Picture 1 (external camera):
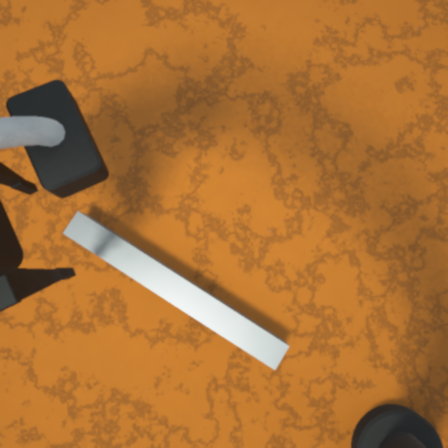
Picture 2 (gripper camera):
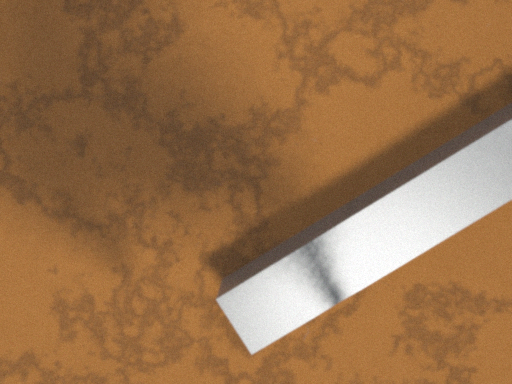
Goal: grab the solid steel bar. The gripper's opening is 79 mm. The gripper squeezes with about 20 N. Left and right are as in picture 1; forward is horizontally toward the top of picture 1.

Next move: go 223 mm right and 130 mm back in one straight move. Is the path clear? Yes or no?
Yes
